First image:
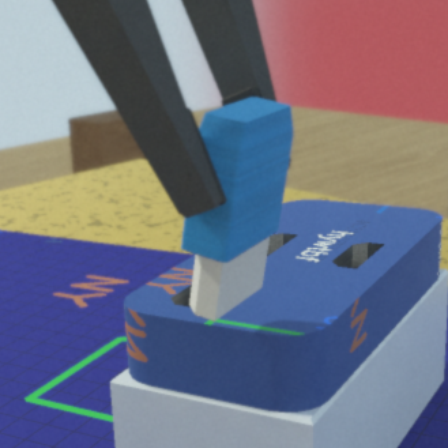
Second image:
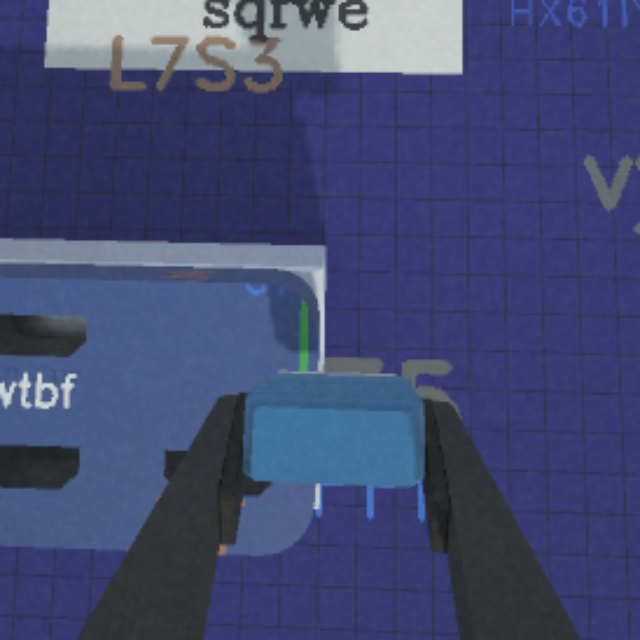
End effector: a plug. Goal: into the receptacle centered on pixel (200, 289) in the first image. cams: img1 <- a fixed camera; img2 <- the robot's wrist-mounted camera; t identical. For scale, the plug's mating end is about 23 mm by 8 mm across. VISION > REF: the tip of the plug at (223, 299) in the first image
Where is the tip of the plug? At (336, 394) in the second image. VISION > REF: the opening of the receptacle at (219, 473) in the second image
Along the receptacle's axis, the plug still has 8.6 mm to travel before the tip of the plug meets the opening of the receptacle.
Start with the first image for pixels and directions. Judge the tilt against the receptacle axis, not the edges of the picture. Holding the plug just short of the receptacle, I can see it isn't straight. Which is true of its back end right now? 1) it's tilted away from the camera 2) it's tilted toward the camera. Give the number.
2
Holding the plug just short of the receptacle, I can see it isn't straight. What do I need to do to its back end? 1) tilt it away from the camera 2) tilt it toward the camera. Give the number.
1
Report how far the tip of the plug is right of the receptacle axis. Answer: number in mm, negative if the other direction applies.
5
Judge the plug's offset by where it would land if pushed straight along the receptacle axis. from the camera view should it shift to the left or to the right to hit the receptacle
to the left
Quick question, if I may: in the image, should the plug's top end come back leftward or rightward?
It should come back 9° leftward.
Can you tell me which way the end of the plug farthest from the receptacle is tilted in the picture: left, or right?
Right
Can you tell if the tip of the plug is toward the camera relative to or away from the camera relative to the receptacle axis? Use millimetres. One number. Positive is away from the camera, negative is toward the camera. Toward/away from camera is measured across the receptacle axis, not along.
-30
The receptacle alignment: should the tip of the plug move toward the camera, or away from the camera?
Away
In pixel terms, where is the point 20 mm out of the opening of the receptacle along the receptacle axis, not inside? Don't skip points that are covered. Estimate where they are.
(197, 213)
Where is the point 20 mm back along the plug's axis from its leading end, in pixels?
(235, 213)
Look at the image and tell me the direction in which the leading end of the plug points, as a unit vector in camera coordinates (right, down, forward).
[-0.10, 0.90, 0.42]
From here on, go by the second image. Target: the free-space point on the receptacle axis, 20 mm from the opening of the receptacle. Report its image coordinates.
(200, 526)
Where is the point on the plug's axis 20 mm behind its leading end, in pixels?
(335, 414)
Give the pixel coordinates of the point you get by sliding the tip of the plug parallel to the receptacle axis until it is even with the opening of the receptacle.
(336, 379)
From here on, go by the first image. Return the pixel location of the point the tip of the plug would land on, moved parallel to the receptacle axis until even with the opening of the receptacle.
(224, 335)
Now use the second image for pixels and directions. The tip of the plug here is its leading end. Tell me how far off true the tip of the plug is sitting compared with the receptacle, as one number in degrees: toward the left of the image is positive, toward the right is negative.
-3°
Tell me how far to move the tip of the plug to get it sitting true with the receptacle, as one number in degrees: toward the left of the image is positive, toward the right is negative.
3°
